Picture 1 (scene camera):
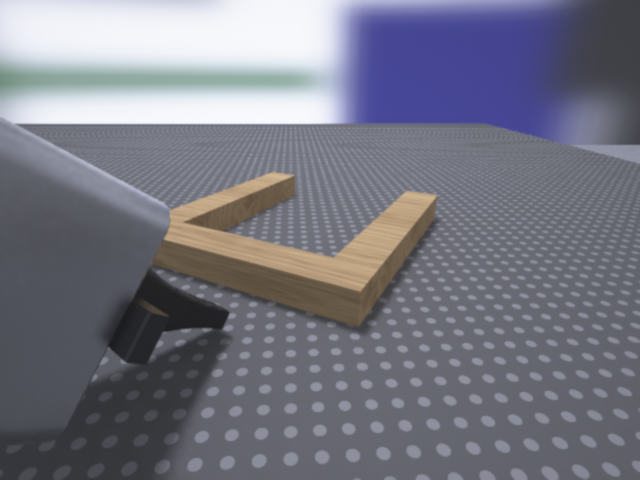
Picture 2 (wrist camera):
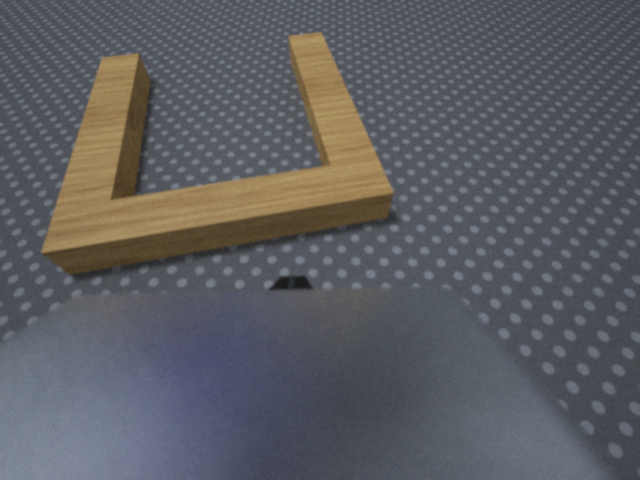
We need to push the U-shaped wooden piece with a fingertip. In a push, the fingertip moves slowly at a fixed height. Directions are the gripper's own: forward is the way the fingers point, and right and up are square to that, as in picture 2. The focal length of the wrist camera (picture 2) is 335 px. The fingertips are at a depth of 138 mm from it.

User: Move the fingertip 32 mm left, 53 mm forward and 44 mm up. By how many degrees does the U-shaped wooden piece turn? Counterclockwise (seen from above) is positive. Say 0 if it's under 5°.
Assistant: 0
